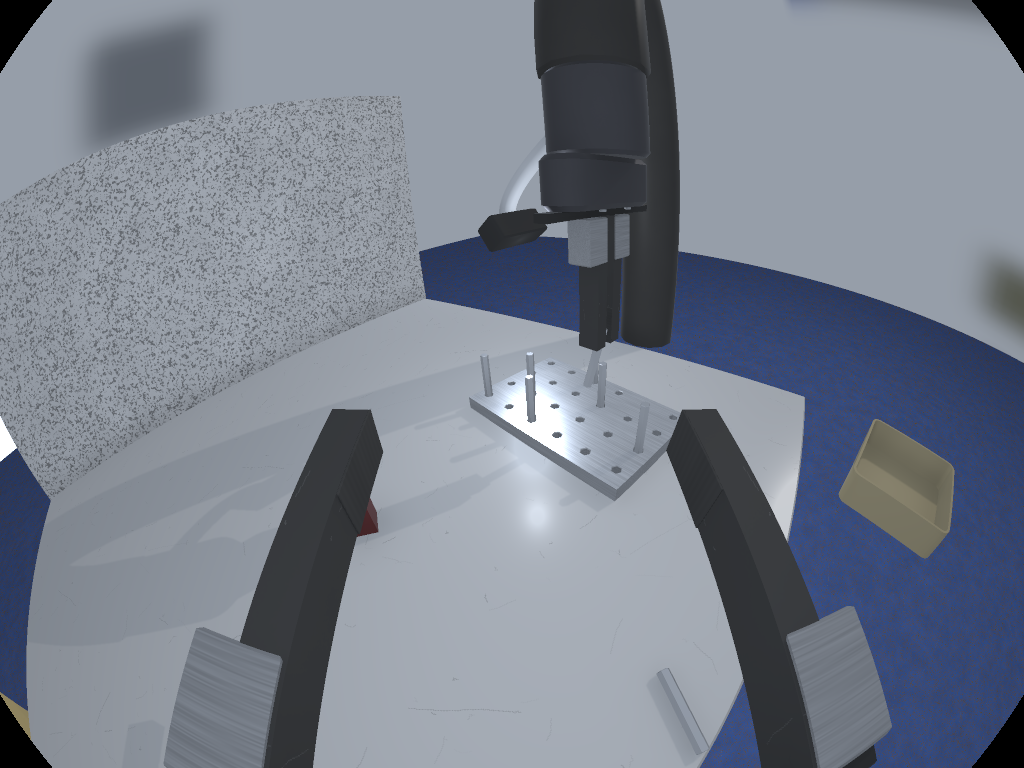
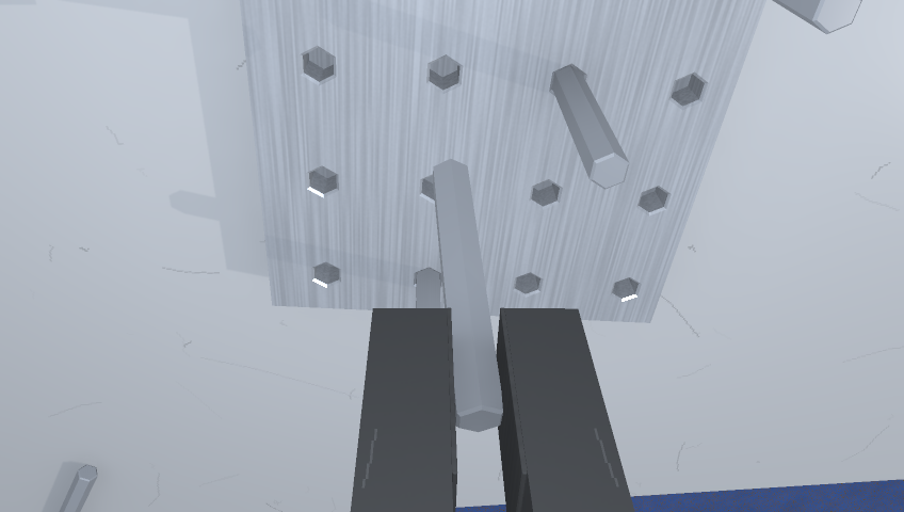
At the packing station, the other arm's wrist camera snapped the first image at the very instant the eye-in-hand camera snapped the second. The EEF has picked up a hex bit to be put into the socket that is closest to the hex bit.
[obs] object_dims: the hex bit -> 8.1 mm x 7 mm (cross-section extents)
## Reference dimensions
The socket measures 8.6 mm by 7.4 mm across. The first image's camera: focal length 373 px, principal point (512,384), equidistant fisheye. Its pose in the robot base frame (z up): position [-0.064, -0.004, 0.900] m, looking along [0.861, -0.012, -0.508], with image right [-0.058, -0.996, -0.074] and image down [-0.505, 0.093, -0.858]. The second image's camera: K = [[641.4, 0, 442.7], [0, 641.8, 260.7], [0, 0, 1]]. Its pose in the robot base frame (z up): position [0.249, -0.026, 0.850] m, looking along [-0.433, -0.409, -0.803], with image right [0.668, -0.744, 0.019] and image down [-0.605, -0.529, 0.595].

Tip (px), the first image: (587,385)
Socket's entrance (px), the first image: (580,419)
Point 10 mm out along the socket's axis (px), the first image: (580,410)
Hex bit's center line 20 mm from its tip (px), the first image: (592,366)
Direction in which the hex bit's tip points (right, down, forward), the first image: [-0.11, 0.79, 0.60]
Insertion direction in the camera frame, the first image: [0.07, 0.86, 0.51]
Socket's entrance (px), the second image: (444,74)
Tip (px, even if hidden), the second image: (449,172)
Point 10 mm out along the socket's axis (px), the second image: (445,90)
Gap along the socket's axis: 39 mm
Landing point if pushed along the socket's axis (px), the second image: (445,98)
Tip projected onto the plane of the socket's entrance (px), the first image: (585,421)
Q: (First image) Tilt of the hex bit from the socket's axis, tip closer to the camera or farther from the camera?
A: Farther
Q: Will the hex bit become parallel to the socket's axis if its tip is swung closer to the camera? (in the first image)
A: Yes
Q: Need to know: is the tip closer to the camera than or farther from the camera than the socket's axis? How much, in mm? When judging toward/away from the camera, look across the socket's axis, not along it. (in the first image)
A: 3 mm closer
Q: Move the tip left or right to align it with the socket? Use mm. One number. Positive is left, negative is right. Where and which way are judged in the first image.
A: 5
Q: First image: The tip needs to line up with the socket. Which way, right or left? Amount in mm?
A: 5 mm left
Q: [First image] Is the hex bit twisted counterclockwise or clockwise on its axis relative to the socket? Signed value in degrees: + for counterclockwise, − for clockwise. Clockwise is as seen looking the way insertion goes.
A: 4
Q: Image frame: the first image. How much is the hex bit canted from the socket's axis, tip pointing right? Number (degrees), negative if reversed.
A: -12
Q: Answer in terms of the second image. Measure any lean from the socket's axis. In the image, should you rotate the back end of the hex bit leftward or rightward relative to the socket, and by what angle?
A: Leftward, 2°
